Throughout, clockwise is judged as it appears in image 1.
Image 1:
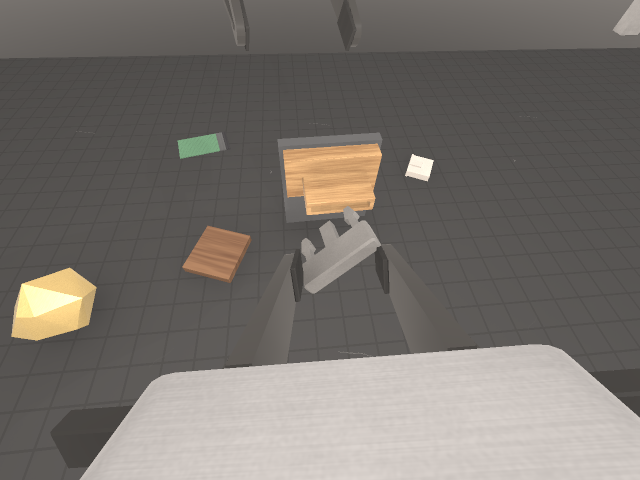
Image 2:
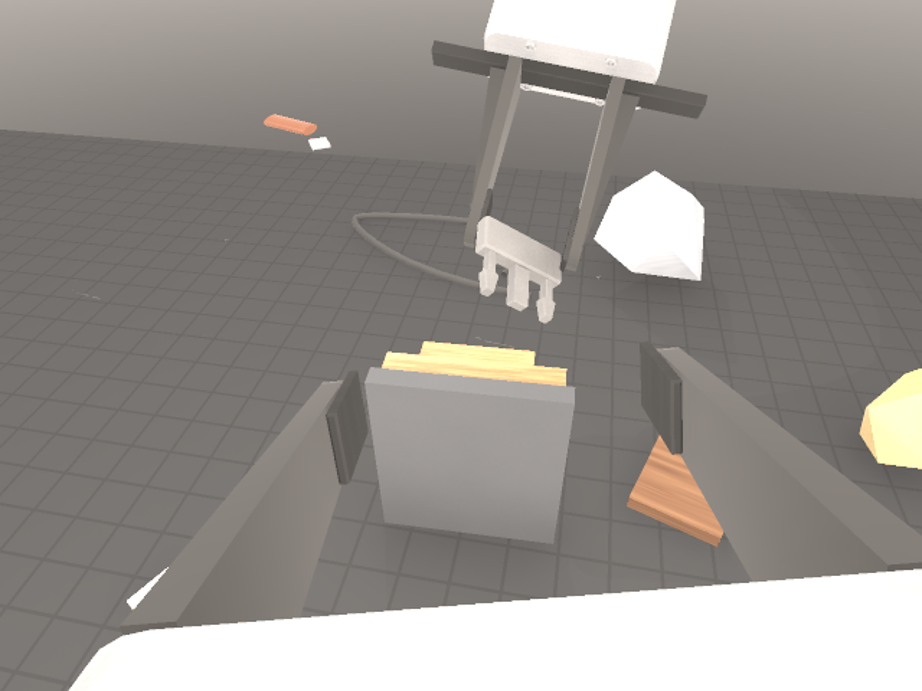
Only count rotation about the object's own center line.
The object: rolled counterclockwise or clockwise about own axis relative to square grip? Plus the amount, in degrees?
31 degrees counterclockwise
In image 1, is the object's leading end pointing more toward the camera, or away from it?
away
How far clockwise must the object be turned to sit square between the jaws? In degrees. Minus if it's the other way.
31
